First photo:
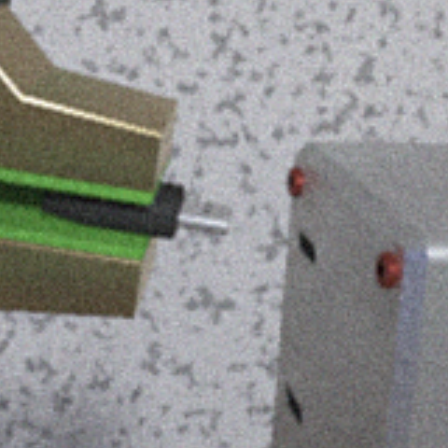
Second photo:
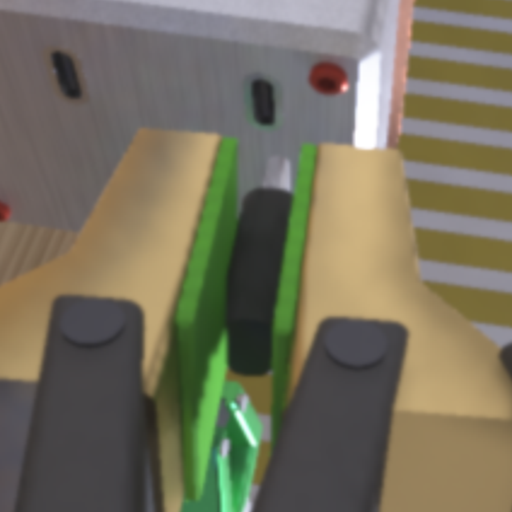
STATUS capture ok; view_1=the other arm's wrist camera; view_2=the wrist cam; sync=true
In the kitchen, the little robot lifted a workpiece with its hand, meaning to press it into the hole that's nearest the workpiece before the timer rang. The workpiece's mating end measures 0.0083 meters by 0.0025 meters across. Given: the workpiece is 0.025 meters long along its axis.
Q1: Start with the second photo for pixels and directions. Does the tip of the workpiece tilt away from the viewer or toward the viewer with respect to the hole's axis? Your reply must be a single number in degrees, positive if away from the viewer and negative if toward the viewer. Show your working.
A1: If it were straight, the workpiece would be seen about 55° from end-on
It's seen about 38° from end-on
Its back end leans 55 - 38 = 17° toward the viewer, so its tip points away from the viewer
Answer: 17
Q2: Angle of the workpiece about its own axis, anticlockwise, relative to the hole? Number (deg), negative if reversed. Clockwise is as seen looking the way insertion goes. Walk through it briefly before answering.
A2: Across its tip, its midline runs from [267, 183] to [289, 185]
Matched to the hole, that would run from [267, 183] to [289, 185]
So it's rolled about 0°
Answer: 0
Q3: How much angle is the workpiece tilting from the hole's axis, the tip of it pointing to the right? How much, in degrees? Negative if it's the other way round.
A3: -2
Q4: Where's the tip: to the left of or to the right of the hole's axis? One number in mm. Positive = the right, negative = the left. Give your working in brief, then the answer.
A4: Tip at [278, 184], hole at [263, 102]
Gap along the axis ≈ 11.4 mm
Pushed straight in, it lands at [297, 107]
Its miss has a component of 33.8 px to the right
Scale that way ≈ 8.46 px/mm
Offset = 33.8 / 8.46 = 4.0 mm
Answer: 4.0
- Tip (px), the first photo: [230, 220]
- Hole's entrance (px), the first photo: [307, 247]
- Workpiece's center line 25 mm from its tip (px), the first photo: [50, 191]
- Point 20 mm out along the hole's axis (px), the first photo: [167, 249]
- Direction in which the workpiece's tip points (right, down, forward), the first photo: [0.99, 0.16, 0.03]
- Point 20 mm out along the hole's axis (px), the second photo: [225, 242]
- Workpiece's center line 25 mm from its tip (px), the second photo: [249, 347]
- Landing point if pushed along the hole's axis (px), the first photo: [310, 220]
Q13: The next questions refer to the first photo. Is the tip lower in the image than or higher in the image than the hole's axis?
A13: Higher
